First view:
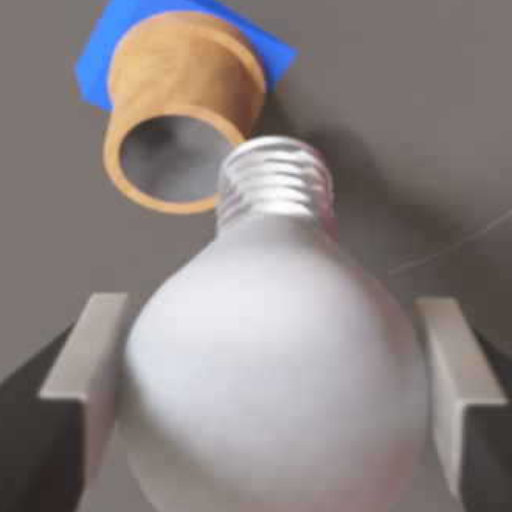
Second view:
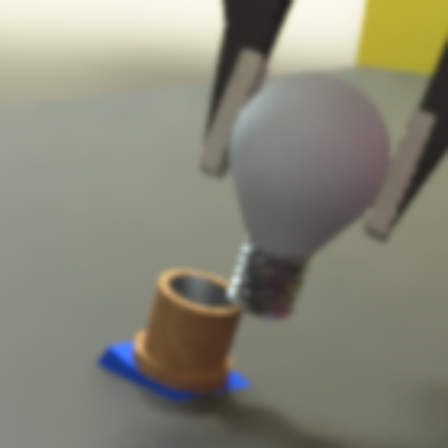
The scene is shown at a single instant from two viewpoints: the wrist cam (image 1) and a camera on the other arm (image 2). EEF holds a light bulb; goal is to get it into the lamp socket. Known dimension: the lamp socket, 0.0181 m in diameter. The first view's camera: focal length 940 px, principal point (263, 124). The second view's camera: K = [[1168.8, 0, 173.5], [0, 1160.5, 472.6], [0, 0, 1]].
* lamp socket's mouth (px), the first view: (177, 160)
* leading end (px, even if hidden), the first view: (275, 175)
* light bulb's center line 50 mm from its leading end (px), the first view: (271, 483)
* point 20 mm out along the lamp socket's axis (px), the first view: (163, 257)
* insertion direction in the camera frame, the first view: [0.02, -0.63, 0.78]
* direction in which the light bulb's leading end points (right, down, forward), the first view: [0.02, -0.63, 0.78]
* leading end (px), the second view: (260, 304)
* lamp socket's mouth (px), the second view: (202, 291)
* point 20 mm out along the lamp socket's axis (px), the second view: (224, 217)
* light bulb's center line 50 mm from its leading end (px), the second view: (325, 107)
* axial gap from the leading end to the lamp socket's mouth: 2.6 mm
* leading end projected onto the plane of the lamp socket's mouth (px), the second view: (257, 313)
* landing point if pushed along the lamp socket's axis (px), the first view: (275, 164)
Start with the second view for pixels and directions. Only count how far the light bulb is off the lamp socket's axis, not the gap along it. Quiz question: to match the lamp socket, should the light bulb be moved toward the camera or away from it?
Away from it
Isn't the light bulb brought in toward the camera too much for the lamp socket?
Yes
